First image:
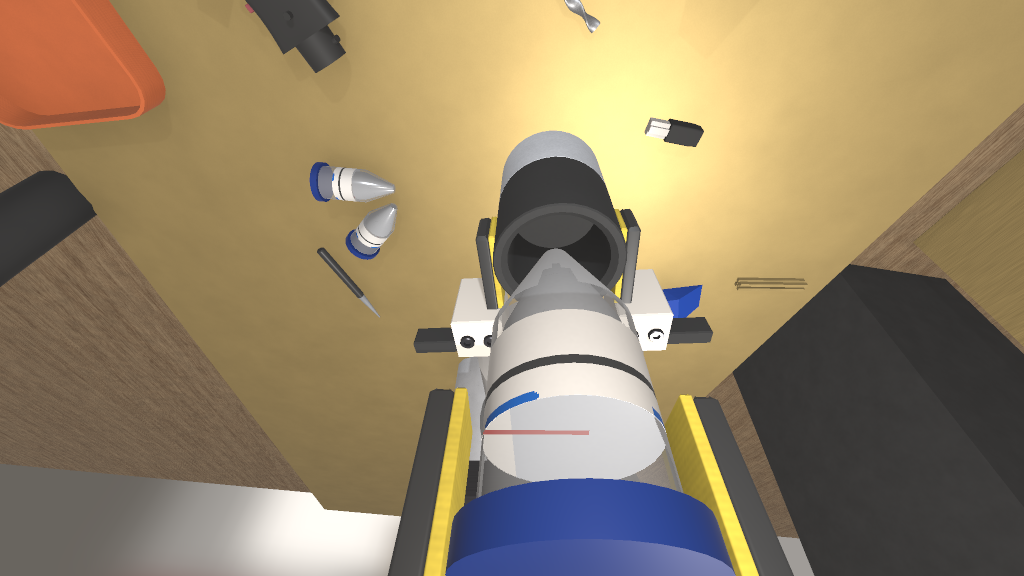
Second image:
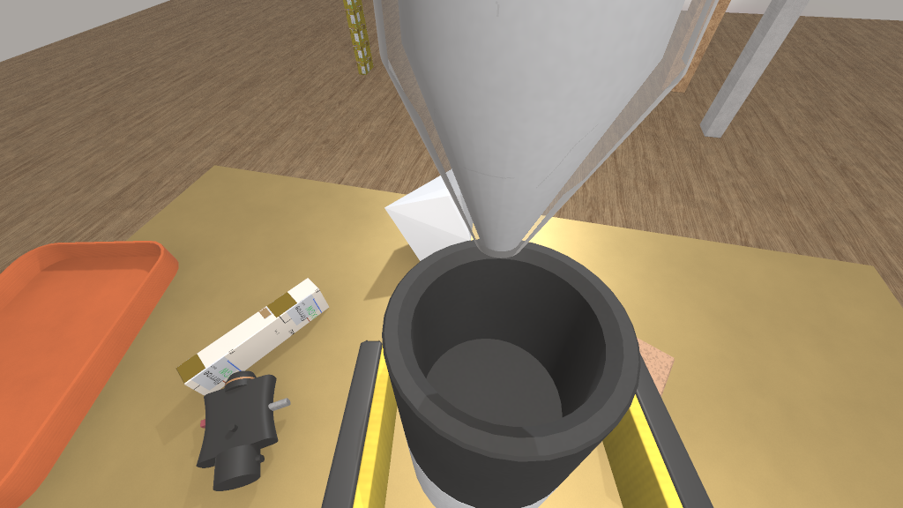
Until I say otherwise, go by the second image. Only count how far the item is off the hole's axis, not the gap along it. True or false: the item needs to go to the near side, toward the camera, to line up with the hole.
True

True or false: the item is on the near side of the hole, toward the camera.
False

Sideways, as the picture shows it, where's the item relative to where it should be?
Too far left

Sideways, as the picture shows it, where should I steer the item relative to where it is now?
Further right
